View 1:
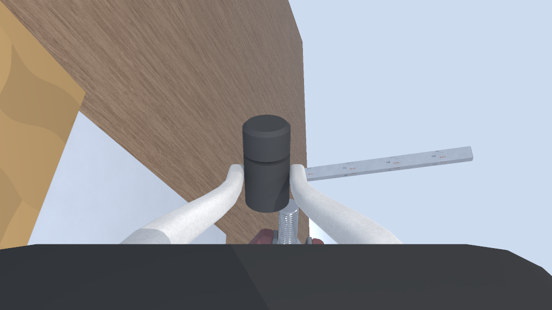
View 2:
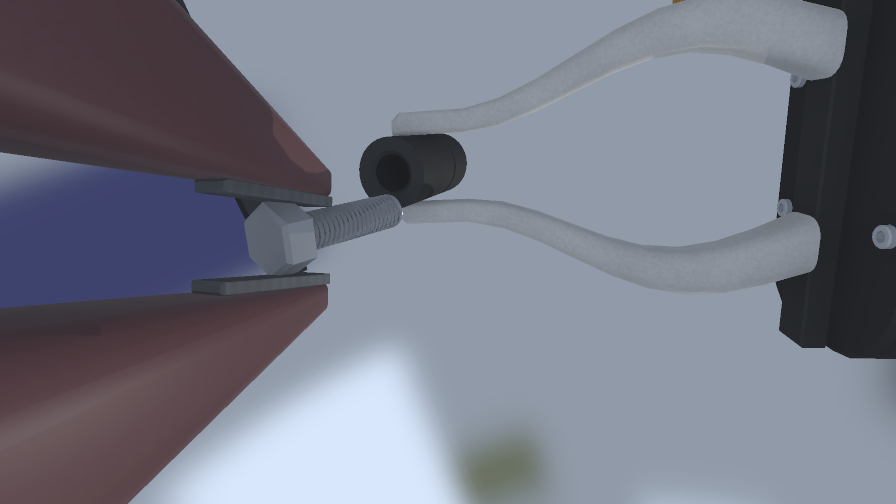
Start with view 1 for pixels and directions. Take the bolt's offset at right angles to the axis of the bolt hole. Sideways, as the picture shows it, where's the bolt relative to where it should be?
Too far right

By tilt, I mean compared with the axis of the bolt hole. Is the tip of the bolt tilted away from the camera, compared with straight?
No
